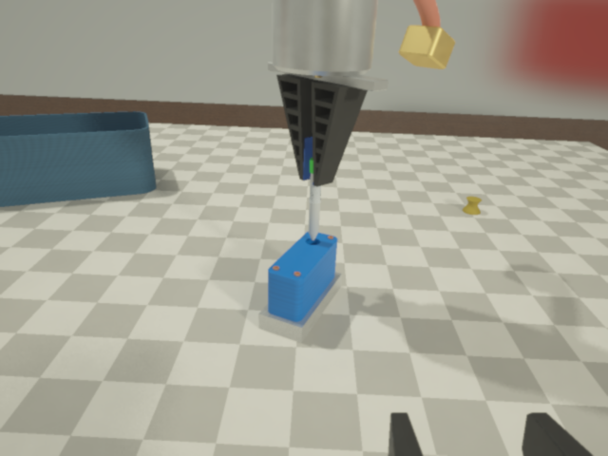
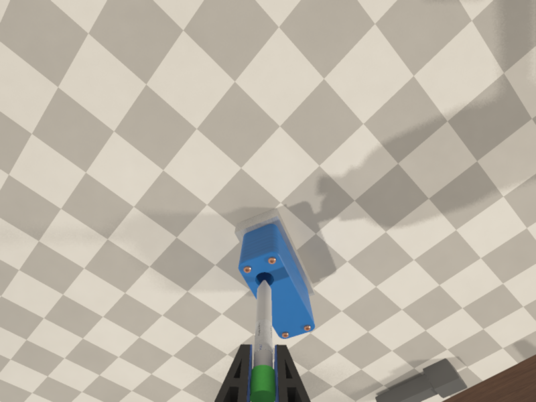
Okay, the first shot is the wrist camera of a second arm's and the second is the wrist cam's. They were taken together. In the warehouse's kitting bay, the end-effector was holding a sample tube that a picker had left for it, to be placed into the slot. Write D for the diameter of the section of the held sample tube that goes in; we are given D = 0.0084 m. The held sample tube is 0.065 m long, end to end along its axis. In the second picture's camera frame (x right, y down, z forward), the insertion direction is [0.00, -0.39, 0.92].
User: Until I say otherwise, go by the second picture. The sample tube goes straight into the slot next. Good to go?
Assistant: Yes. It's lined up and straight, so push it straight in.

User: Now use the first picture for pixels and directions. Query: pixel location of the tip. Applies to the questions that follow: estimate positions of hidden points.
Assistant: [313, 239]

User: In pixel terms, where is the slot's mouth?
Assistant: [312, 241]

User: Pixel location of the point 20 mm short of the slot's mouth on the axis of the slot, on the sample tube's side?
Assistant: [314, 218]

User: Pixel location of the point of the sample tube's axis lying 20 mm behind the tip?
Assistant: [314, 216]

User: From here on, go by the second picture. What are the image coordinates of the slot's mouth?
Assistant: [264, 279]

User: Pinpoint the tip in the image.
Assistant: [264, 281]

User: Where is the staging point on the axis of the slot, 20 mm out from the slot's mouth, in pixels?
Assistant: [264, 304]

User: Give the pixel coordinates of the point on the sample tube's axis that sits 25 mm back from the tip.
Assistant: [263, 313]

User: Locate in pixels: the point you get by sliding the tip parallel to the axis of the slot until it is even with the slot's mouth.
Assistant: [264, 279]

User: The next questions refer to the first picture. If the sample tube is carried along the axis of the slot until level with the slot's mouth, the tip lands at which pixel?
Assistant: [312, 241]
